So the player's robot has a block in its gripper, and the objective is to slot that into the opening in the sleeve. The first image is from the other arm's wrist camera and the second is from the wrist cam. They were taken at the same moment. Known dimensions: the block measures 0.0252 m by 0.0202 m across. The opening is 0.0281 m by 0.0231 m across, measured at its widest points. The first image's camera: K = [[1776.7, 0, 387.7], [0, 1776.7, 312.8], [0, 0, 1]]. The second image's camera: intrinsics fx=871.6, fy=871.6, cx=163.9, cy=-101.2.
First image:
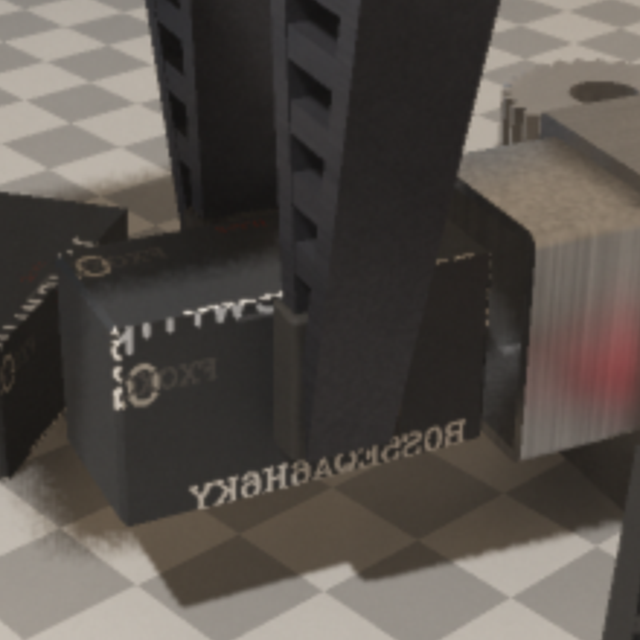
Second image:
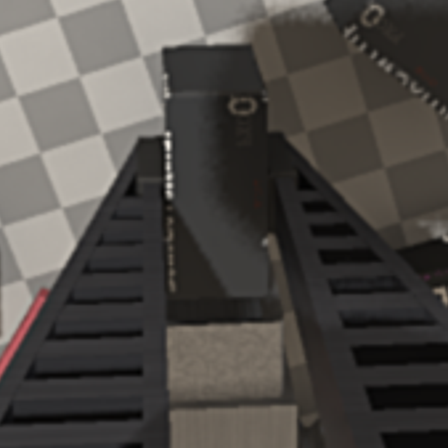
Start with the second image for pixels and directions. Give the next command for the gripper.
It's lined up and straight, so slide it straight in.
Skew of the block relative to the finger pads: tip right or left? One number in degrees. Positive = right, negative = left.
0
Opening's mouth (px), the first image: (473, 308)
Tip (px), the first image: (448, 310)
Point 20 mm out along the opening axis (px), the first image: (328, 340)
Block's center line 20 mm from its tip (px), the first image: (301, 342)
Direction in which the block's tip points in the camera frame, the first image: [0.89, -0.19, 0.42]
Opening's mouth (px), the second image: (214, 275)
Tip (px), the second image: (214, 262)
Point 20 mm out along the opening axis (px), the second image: (213, 194)
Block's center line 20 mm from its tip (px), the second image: (213, 181)
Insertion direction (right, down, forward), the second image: [0.02, 0.98, 0.22]
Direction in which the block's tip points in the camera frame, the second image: [0.03, 0.98, 0.22]
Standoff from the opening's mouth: 4 mm
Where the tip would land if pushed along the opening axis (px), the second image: (214, 277)
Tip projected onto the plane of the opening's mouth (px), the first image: (473, 305)
